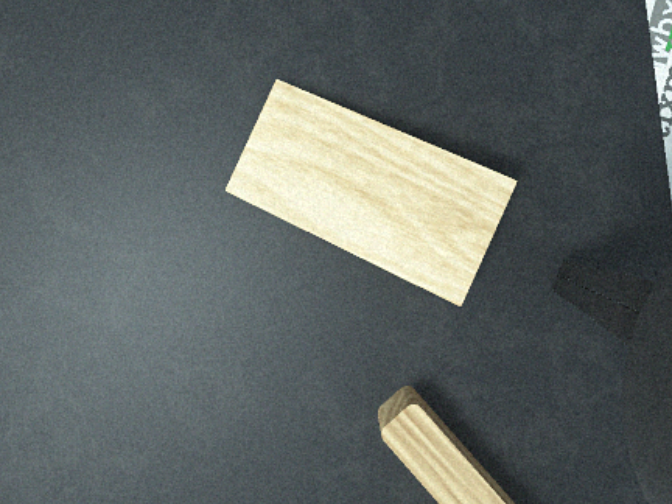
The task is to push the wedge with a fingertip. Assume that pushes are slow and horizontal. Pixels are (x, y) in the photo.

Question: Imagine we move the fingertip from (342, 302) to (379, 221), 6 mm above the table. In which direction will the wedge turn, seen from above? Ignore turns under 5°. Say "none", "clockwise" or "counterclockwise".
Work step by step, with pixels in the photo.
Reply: In the photo, it goes mostly up.
The center of mass is at (391, 199).
The push's line passes through the center of mass.
Pushing up, through the center of mass, slides it with almost no turn.
Answer: none
